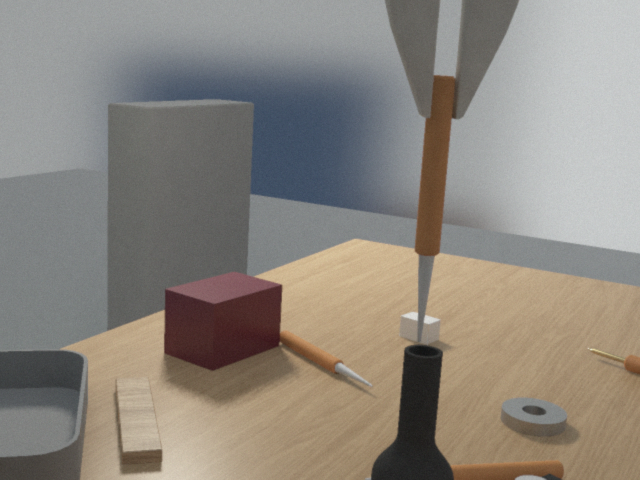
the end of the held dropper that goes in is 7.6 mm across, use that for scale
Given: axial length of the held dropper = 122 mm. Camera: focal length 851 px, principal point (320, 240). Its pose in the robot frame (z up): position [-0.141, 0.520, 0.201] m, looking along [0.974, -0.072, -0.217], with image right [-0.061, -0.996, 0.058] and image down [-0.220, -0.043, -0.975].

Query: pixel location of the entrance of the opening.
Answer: (423, 351)
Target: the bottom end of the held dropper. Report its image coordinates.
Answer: (419, 341)
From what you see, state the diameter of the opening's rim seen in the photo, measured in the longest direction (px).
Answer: 30 px
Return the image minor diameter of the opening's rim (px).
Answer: 10 px
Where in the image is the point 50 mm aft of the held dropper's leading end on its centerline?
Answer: (428, 236)
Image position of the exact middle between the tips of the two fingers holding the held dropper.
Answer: (440, 118)
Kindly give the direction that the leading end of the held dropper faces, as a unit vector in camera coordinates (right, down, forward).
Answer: [-0.06, 0.97, 0.22]
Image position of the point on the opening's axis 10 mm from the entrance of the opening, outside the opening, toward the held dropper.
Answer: (425, 330)
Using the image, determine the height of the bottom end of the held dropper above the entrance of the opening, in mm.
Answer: 5 mm
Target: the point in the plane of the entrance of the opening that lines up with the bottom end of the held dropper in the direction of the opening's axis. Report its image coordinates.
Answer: (418, 351)
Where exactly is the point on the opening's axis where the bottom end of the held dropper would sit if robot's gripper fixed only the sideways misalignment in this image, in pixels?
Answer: (424, 340)
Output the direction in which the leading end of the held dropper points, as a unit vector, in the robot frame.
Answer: [0.00, 0.00, -1.00]
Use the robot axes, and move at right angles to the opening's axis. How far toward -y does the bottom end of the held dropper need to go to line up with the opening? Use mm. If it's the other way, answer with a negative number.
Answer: 3
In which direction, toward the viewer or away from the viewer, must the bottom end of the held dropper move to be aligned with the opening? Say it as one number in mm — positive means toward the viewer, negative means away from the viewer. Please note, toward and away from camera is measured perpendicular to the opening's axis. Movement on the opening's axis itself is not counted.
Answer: -2
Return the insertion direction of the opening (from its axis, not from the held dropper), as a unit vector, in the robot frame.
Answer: [0.00, 0.00, -1.00]
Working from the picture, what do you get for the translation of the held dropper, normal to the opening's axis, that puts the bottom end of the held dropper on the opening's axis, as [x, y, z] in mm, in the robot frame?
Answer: [1.0, -2.8, 0.0]
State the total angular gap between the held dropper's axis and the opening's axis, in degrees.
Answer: 0°
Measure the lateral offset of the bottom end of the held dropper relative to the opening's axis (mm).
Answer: 3 mm
